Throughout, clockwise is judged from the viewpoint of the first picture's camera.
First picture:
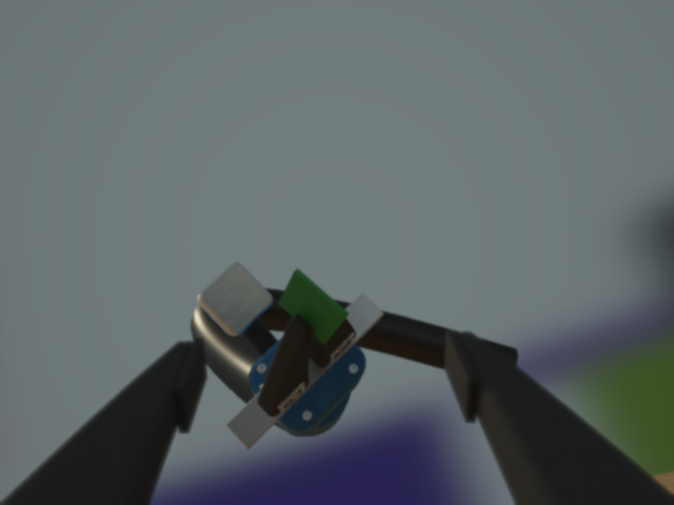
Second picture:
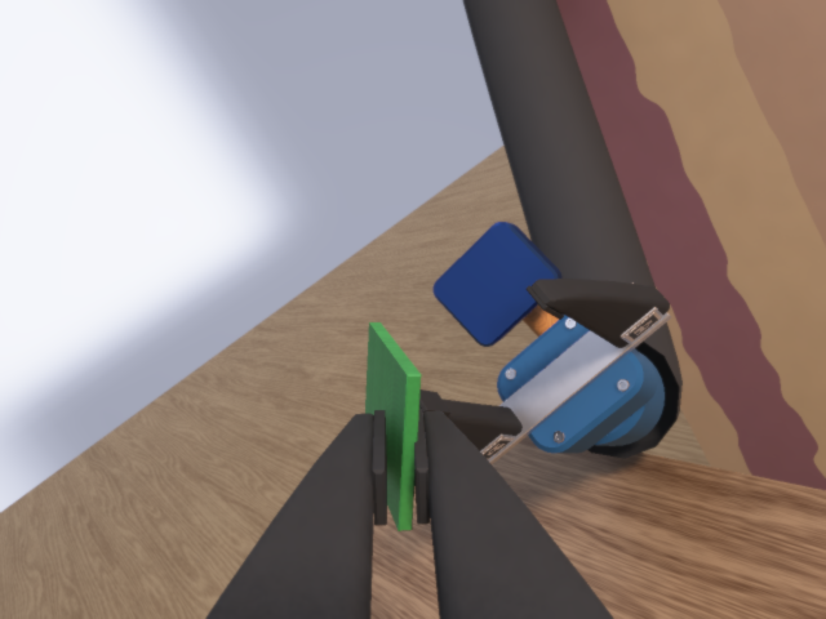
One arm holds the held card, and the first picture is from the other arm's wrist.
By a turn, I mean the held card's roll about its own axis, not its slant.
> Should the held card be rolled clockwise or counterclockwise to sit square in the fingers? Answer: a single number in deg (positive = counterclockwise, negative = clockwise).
-4.7
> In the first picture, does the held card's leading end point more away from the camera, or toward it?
toward
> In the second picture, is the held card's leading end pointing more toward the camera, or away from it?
away
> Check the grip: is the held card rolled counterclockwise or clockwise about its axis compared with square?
counterclockwise
